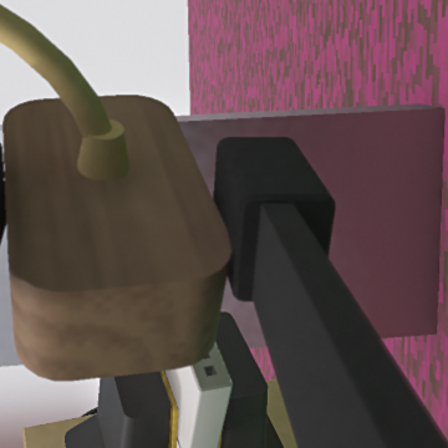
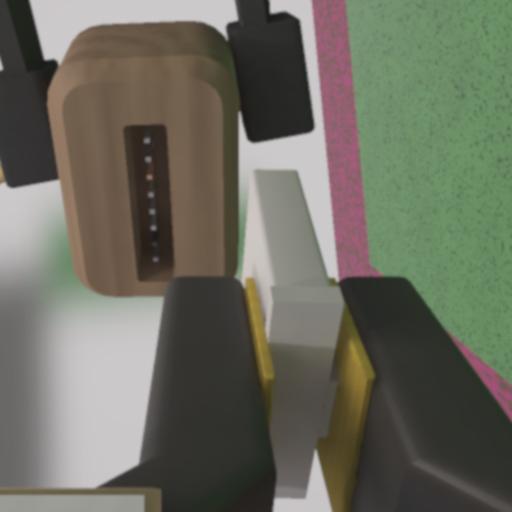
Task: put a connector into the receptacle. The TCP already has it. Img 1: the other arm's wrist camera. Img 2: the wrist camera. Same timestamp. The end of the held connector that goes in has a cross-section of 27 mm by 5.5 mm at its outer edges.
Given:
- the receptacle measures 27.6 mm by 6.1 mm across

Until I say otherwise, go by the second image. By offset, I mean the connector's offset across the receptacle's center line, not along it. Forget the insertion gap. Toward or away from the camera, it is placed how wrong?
Too much toward the camera
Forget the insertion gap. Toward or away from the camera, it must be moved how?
Away from the camera
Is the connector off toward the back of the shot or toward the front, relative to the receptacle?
Toward the front
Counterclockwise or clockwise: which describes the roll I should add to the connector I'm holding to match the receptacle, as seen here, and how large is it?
Counterclockwise, 3°.
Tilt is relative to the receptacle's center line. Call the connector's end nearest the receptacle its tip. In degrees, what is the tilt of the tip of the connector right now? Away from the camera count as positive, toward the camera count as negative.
-2°
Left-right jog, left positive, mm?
15.3 mm
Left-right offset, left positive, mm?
-15.3 mm
